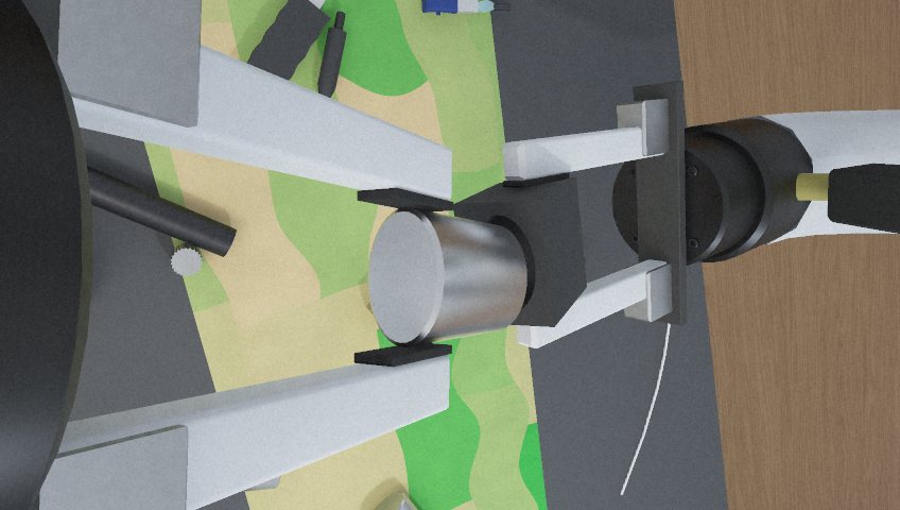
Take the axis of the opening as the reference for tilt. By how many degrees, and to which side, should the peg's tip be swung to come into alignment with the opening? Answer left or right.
2 degrees, left

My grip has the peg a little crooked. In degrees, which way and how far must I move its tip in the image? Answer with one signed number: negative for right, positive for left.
2°

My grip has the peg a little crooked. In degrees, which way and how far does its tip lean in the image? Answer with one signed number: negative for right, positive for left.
-2°

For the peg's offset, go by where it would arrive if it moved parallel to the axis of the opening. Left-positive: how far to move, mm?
3 mm

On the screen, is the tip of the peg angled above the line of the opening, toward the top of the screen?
No

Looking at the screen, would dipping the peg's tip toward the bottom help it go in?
No
